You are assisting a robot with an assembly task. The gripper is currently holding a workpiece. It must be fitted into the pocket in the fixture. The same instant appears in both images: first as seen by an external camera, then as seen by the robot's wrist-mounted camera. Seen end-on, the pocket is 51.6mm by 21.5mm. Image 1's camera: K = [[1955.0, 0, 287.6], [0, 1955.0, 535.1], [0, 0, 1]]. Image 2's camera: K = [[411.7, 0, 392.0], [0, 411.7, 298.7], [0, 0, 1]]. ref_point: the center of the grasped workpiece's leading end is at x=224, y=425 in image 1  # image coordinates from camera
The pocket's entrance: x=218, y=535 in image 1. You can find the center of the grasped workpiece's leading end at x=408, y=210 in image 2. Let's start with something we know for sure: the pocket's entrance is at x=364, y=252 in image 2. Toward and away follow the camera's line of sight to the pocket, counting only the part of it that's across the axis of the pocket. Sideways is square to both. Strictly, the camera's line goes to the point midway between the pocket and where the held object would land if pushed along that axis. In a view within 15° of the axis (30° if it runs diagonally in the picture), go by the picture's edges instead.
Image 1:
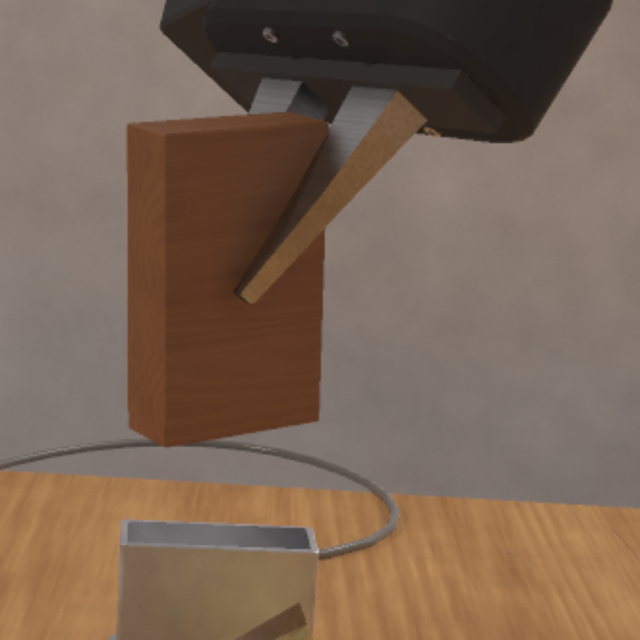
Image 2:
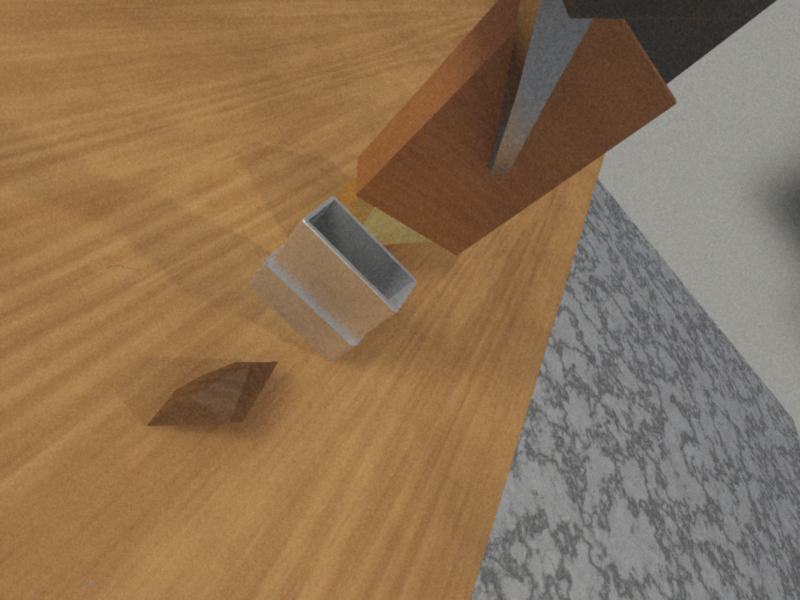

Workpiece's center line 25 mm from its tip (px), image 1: x=225, y=338
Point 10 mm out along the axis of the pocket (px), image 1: x=220, y=501
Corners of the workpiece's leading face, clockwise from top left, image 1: x=130, y=429, x=279, y=404, x=316, y=421, x=165, y=448
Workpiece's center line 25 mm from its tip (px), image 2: x=456, y=168
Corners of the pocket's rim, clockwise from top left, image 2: x=307, y=220, x=334, y=199, x=413, y=280, x=395, y=307
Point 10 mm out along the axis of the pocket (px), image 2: x=377, y=240
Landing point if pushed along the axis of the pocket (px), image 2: x=364, y=252
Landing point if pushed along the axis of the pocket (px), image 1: x=218, y=535
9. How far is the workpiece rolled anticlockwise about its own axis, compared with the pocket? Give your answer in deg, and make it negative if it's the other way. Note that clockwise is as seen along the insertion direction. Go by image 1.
+30
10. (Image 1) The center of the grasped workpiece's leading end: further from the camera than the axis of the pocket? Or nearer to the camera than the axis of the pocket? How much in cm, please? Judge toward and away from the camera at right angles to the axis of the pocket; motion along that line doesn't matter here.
0.00 cm
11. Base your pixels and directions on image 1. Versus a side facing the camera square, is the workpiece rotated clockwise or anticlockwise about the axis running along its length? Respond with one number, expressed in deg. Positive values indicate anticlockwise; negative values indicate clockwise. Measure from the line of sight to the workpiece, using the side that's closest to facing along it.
+32
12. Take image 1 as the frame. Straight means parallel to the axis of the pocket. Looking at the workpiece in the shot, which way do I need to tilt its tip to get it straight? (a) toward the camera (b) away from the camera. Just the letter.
a
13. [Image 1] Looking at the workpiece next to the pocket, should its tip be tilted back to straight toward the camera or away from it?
Its tip should be tilted back toward the camera.
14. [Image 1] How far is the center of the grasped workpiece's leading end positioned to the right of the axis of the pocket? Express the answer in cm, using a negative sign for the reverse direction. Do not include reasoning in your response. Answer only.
0.00
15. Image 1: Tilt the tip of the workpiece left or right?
Left
